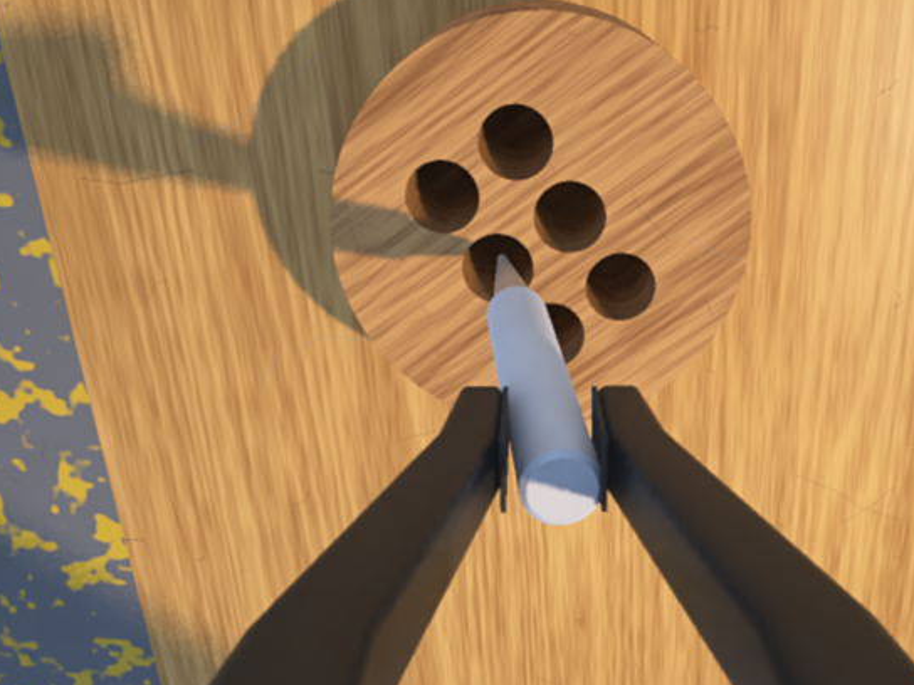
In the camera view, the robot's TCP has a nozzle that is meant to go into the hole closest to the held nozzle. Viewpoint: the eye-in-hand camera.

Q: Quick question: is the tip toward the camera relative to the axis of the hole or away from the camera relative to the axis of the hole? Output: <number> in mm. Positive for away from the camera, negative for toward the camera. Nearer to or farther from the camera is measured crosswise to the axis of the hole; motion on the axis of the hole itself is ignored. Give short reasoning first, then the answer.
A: Tip at (501, 258), hole at (497, 268)
Gap along the axis ≈ 4.3 mm
Pushed straight in, it lands at (502, 253)
Its miss has a component of 15.5 px toward the camera
Scale that way ≈ 3.92 px/mm
Offset = 15.5 / 3.92 = 4.0 mm
So: -4.0

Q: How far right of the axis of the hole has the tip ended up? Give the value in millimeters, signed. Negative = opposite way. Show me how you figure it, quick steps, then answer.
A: Tip at (501, 258), hole at (497, 268)
Gap along the axis ≈ 4.3 mm
Pushed straight in, it lands at (502, 253)
Its miss has a component of 3.1 px right
Scale that way ≈ 4.07 px/mm
Offset = 3.1 / 4.07 = 0.8 mm
So: 0.8

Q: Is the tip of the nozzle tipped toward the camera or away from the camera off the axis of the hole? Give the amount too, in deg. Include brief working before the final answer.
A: Tip at (501, 258)
50 mm back along its center line: (520, 328)
If it were straight, that would be at (496, 329)
The difference has a component of 2.5 px toward the camera
At about 4.73 px/mm, that's 2.5 / 4.73 = 0.5 mm
Its back end leans asin(0.5 / 50) = 1° that way, so its tip points away from the camera
So: away, 1°

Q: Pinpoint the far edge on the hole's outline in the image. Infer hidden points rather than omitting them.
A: (495, 302)

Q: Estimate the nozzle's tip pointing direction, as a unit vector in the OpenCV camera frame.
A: [-0.15, -0.43, 0.89]
